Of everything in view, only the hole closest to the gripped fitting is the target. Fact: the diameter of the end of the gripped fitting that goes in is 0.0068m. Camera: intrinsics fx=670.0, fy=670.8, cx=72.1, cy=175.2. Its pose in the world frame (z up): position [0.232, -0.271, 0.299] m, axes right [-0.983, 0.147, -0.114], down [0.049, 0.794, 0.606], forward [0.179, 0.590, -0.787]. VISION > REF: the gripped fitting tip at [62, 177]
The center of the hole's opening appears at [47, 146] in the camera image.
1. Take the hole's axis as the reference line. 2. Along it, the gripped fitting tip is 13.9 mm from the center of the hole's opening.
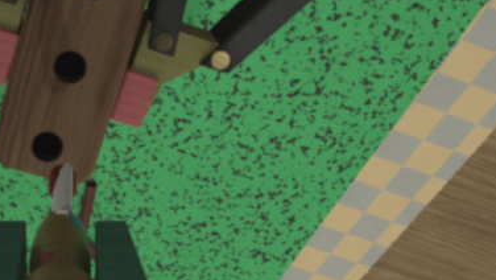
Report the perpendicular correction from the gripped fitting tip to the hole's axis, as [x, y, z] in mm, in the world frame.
[3.8, -4.1, -0.7]

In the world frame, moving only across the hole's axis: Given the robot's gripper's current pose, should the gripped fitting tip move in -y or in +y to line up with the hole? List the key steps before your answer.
Move right ≈ -4.6 mm, along [-0.97, 0.23, -0.08]
Move away from the camera ≈ -3.3 mm, along [0.19, 0.92, 0.33]
y: -4.6 × 0.23 + -3.3 × 0.92 = -4.1 mm
Final answer: -y

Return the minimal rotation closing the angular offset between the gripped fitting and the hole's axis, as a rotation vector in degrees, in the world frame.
[0, 0, 0]

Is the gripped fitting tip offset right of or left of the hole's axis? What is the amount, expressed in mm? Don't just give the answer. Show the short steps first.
Tip at [62, 177], hole at [47, 146]
Gap along the axis ≈ 13.9 mm
Pushed straight in, it lands at [63, 160]
Its miss has a component of 17.3 px right
Scale that way ≈ 3.78 px/mm
Offset = 17.3 / 3.78 = 4.6 mm
Final answer: right, 4.6 mm

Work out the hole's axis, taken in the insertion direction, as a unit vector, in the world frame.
[0.15, 0.31, -0.94]

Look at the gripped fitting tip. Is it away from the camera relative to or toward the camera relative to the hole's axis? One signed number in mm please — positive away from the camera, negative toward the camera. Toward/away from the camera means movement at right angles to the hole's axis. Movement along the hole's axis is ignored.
3.3

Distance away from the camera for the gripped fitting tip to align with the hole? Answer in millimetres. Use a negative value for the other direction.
-3.3

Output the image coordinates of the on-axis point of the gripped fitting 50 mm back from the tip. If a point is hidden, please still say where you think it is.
[59, 268]

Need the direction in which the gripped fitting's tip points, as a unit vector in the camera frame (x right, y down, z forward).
[0.00, -0.32, 0.95]

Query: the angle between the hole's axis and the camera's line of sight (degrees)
16°

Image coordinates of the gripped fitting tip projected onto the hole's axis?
[45, 162]

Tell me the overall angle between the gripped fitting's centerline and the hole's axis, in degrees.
0°
